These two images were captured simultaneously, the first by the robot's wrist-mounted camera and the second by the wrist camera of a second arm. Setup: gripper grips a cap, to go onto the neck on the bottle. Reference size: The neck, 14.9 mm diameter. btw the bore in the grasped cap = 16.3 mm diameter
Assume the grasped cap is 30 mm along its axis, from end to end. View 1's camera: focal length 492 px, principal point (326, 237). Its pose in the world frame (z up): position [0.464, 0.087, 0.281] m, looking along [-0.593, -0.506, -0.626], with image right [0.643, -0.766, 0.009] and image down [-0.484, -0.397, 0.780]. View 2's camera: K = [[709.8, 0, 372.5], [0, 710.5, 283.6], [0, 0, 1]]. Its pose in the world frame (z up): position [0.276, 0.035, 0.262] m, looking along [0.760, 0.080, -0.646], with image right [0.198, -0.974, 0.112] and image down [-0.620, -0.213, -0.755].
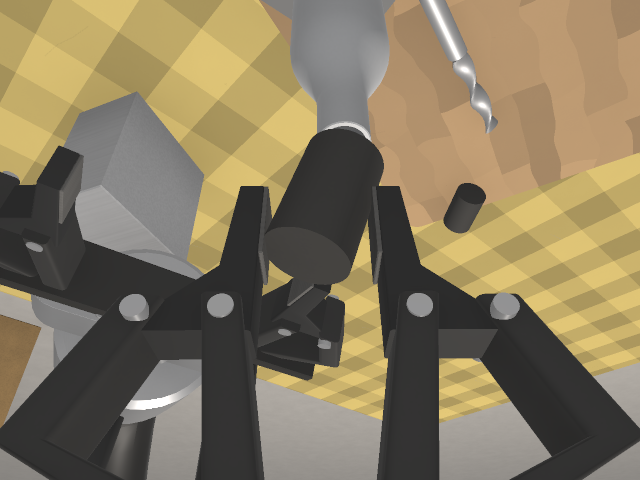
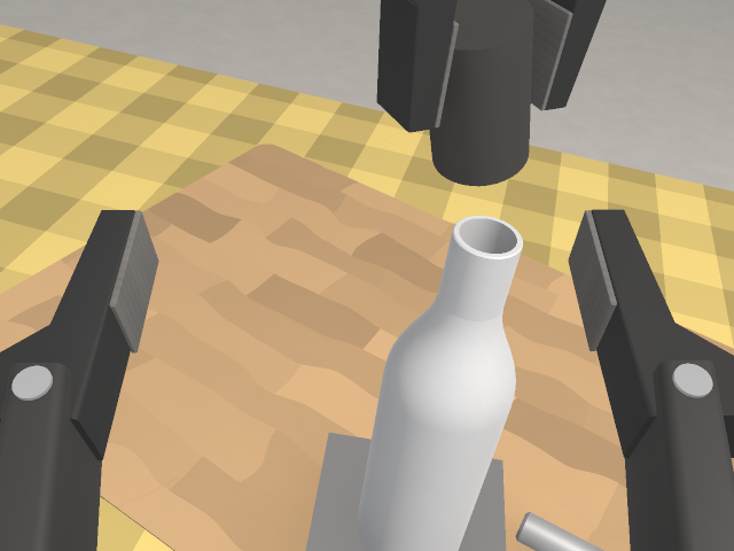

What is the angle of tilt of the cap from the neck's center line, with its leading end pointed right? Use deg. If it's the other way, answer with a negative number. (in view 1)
18
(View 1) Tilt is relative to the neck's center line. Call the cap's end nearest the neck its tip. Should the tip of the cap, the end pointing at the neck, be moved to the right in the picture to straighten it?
No
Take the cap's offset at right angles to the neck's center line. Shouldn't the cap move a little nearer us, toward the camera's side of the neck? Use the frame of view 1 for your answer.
No
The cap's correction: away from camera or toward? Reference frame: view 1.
Away from the camera.
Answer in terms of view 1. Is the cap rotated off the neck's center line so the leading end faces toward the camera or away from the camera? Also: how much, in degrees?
1° toward
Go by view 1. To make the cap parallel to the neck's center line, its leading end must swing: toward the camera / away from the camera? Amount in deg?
1° away
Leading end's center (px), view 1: (345, 159)
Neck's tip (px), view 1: (344, 143)
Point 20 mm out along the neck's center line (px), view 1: (346, 197)
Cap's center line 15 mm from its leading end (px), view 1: (327, 204)
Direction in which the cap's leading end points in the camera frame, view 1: [0.29, -0.76, 0.58]
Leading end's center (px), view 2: (480, 154)
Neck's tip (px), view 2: (488, 235)
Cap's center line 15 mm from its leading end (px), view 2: (477, 91)
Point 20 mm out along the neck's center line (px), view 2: (510, 151)
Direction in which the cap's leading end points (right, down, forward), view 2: [0.14, 0.63, 0.76]
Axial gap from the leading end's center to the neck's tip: 0.0150 m
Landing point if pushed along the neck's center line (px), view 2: (465, 215)
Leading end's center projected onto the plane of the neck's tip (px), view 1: (343, 120)
